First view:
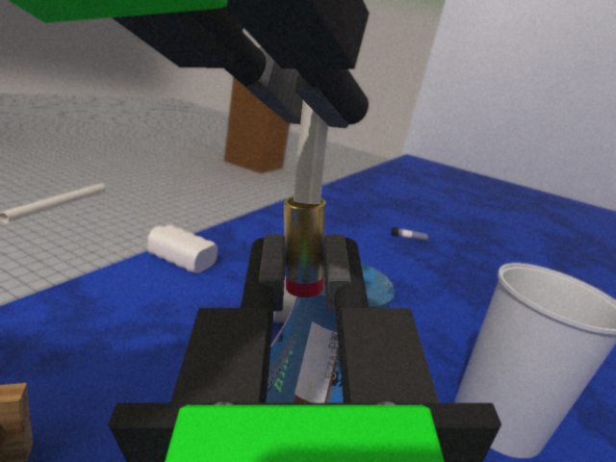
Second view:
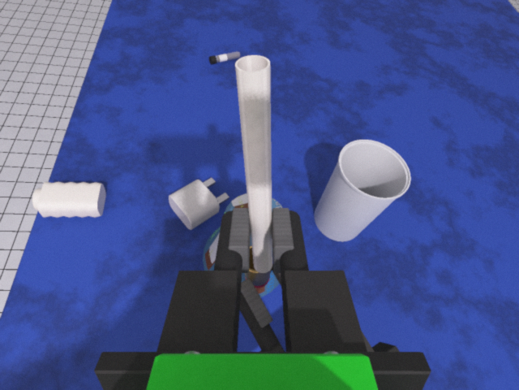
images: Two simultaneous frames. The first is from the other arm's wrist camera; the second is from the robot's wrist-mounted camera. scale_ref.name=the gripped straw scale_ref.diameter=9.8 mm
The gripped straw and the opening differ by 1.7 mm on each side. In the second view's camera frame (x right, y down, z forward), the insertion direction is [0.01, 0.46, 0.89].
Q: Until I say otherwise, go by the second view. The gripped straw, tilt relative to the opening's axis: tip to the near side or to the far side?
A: near side
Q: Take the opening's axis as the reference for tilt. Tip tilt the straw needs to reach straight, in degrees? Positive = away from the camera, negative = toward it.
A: +14°
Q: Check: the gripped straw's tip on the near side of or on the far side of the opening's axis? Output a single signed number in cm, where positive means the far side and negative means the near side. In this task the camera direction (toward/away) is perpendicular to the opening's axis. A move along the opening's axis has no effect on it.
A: -0.40
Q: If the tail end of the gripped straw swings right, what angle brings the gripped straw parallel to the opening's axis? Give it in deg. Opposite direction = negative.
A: 1
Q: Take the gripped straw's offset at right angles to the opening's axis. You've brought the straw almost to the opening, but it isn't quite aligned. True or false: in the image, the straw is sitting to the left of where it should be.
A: False
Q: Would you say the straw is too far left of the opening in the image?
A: No
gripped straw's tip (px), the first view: (306, 202)
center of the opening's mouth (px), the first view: (304, 201)
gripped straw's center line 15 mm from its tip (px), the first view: (310, 160)
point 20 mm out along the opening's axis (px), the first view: (304, 147)
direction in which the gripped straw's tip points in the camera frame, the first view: [-0.10, 0.98, 0.17]
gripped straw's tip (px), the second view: (263, 264)
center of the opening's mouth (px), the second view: (256, 258)
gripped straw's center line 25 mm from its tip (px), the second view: (261, 237)
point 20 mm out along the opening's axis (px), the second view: (256, 245)
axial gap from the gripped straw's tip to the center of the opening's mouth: 0.13 cm
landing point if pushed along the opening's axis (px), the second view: (263, 265)
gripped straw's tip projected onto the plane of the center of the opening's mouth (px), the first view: (306, 205)
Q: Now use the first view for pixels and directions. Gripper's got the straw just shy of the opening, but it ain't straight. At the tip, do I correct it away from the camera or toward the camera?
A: Away
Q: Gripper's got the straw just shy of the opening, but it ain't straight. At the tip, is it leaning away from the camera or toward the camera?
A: Toward
